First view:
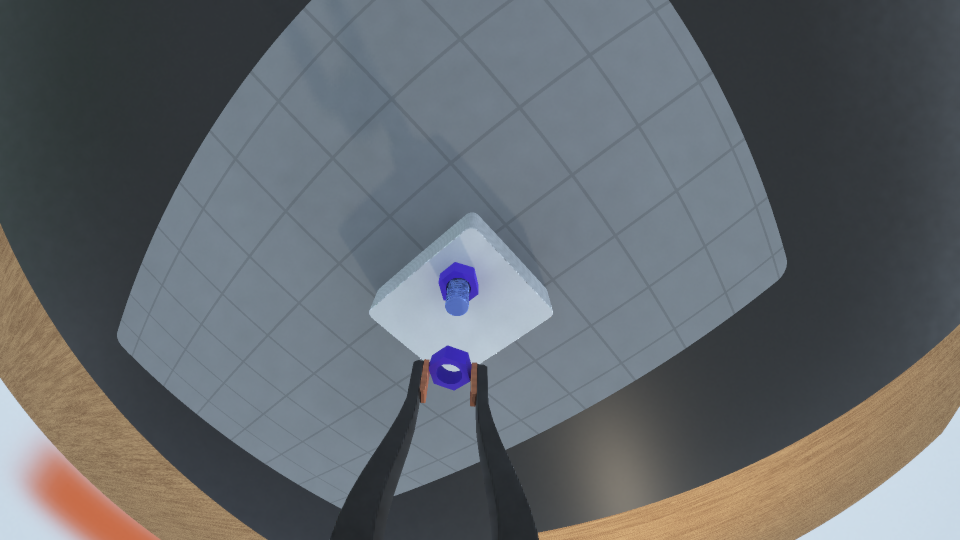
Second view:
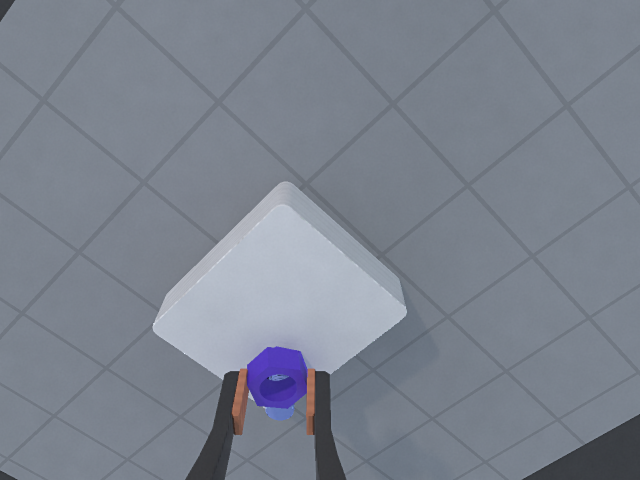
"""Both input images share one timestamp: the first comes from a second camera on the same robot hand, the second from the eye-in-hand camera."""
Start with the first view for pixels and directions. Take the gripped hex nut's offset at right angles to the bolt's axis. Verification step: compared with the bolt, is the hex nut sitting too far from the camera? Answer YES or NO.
YES
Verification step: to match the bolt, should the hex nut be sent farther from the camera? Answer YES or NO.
NO
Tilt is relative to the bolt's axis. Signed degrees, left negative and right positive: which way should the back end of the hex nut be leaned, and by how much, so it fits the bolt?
+6.6°
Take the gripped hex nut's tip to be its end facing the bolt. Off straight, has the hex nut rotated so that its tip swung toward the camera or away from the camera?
Away from the camera
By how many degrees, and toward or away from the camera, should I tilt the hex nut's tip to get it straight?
2.4 degrees, toward the camera.
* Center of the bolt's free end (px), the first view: (456, 307)
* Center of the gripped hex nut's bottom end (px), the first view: (452, 361)
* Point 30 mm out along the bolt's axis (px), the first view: (451, 370)
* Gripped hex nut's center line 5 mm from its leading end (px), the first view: (450, 370)
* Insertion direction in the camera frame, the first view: [0.00, -0.48, 0.88]
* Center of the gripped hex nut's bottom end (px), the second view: (277, 367)
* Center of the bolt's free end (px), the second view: (279, 410)
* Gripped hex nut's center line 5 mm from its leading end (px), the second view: (278, 382)
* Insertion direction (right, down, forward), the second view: [0.00, -0.48, 0.88]
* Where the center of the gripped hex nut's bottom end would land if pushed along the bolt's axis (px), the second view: (278, 353)
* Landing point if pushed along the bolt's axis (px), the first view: (453, 352)
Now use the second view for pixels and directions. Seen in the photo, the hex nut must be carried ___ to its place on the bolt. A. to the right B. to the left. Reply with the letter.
A
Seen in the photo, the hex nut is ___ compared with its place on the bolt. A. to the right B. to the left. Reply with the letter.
B
